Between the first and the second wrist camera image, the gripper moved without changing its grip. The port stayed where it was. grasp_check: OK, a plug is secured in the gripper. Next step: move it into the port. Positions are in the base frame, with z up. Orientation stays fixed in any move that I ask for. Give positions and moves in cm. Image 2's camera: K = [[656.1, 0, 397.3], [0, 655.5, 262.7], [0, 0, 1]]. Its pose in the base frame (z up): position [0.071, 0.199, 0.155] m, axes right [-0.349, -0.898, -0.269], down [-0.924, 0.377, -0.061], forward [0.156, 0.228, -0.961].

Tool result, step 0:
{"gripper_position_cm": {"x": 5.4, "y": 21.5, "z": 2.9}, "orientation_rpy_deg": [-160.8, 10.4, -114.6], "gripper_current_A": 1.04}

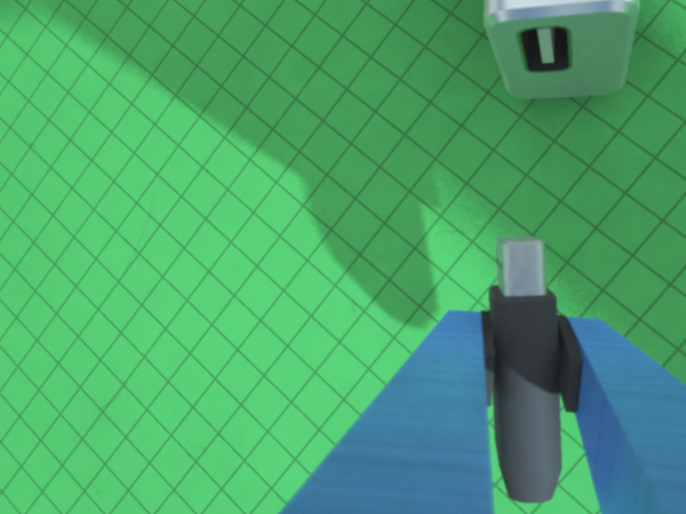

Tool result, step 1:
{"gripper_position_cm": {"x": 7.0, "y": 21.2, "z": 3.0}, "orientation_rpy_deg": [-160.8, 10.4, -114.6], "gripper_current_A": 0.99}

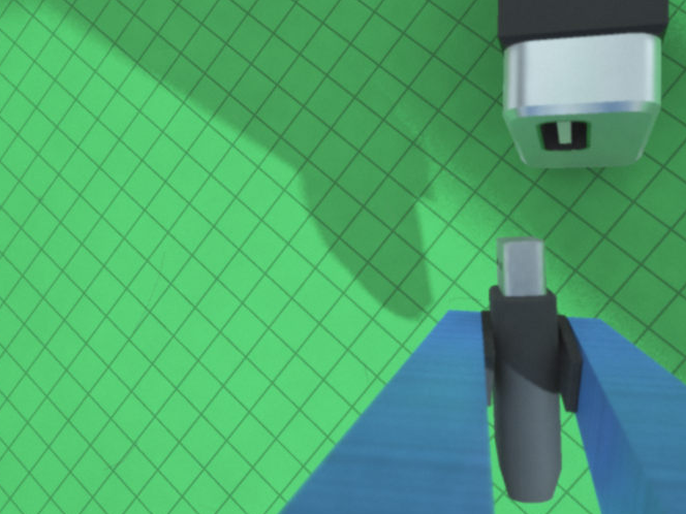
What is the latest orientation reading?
[-160.8, 10.4, -114.6]

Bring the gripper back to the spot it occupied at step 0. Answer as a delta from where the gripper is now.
{"x": -1.6, "y": 0.3, "z": -0.1}

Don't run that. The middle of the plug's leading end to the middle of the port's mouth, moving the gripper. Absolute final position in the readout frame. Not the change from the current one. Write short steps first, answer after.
Now at {"x": 7.0, "y": 21.2, "z": 3.0}
Move by {"x": 1.5, "y": -1.4, "z": -0.4}
x: 7.0 + 1.5 = 8.5
y: 21.2 - 1.4 = 19.8
z: 3.0 - 0.4 = 2.6
=> {"x": 8.5, "y": 19.8, "z": 2.6}
